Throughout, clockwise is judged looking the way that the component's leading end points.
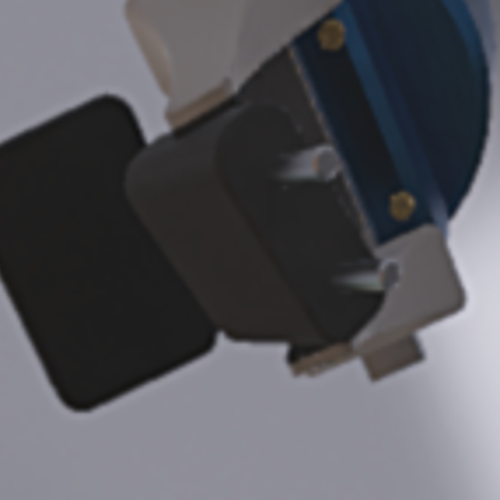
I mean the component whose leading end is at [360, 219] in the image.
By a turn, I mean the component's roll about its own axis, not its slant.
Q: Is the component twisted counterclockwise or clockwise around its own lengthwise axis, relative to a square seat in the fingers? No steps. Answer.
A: clockwise

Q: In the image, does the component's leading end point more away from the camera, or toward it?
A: toward

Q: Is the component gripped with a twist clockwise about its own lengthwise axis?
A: yes
